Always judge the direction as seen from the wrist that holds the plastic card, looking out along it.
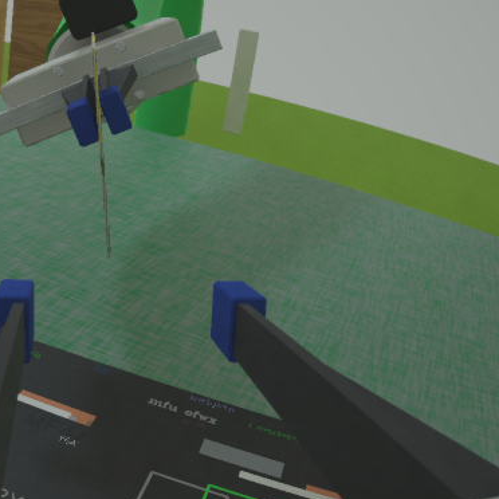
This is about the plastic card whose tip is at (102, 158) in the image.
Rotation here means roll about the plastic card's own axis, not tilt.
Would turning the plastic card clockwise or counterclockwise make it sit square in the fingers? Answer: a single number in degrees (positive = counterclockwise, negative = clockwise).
-17.5
